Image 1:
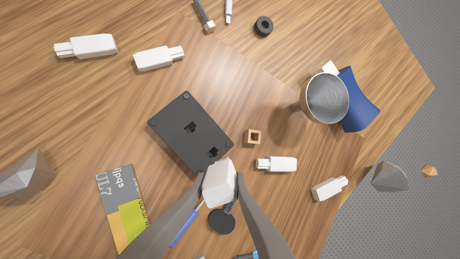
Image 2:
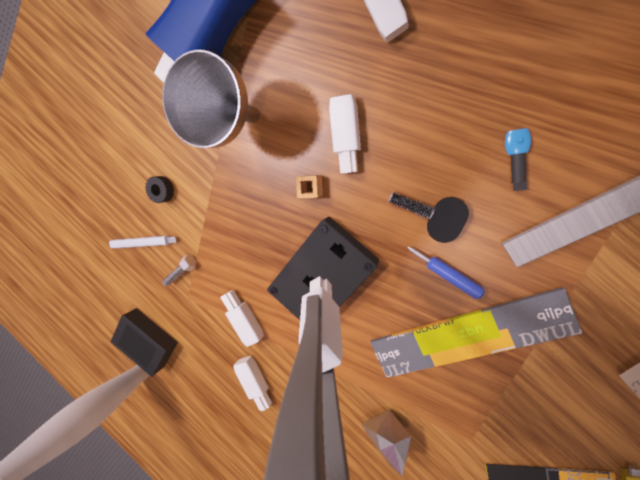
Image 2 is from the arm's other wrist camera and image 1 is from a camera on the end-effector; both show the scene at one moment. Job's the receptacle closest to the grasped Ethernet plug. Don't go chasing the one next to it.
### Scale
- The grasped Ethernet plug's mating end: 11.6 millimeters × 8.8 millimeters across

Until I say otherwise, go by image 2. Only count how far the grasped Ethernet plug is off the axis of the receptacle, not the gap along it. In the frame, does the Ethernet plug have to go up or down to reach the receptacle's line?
It has to go up in the frame.

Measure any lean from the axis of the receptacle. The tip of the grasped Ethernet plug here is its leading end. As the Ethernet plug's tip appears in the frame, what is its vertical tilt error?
Tip tilted up

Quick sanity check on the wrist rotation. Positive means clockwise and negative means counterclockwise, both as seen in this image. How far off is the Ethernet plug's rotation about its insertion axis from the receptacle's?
21°

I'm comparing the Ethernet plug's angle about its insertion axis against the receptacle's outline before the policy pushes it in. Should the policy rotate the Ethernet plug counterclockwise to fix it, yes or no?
Yes.

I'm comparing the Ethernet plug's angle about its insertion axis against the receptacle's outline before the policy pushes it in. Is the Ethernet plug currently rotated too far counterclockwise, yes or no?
No.

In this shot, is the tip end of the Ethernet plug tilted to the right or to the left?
It's tilted to the left.

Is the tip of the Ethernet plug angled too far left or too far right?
Too far left

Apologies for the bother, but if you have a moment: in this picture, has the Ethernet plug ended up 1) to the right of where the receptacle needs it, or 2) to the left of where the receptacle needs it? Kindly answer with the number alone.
1

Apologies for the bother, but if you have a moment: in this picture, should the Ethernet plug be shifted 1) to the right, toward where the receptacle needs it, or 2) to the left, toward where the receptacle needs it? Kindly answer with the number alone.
2
